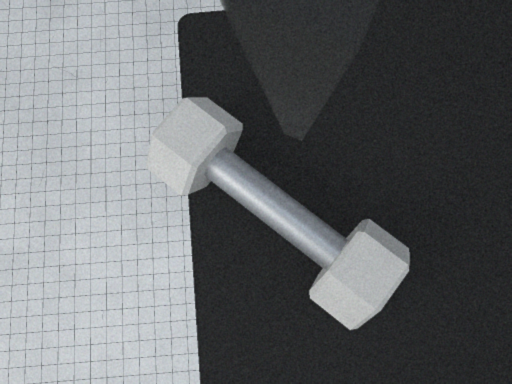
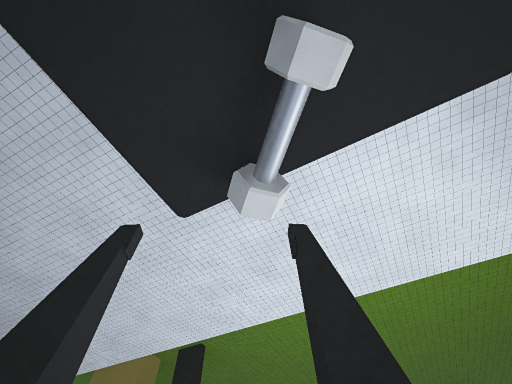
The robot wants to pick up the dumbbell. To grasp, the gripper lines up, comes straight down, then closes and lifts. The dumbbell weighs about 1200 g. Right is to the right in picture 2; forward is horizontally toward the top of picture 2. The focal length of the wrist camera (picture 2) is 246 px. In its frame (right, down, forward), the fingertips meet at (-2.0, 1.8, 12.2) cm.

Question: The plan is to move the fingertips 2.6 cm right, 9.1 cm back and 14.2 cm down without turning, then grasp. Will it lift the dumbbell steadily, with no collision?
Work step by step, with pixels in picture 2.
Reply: Open fingertips: (227, 201) and (288, 201)
Their height above the table: 1.8 cm
Way in: clear.
The fingers overlap it by 3.7 cm from their tips.
They meet a corner or a slope.
That's too steep for friction to hold.
Answer: No
